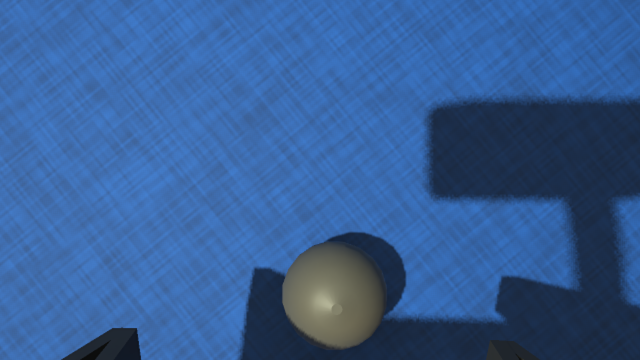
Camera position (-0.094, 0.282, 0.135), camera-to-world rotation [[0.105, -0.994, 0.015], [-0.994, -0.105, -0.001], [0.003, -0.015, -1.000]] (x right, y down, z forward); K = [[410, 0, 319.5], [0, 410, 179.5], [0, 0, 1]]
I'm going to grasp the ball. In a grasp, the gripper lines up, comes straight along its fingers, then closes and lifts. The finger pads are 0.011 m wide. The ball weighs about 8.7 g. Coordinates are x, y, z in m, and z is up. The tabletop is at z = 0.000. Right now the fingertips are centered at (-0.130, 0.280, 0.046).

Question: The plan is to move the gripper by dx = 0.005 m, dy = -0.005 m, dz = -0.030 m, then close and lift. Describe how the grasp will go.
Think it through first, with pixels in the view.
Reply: Open fingertips: (204, 293) and (462, 302)
Their height above the table: 0.017 m
Way in: clear.
The fingers overlap it by 0.013 m from their tips.
Width at the pads: 0.029 m
Once gripped, the pads press on it about 10° from head-on.
Weight: about 8.7 g
Center of mass: (334, 293)
The pads can hold that.
Answer: It's held firmly, and lifts cleanly.
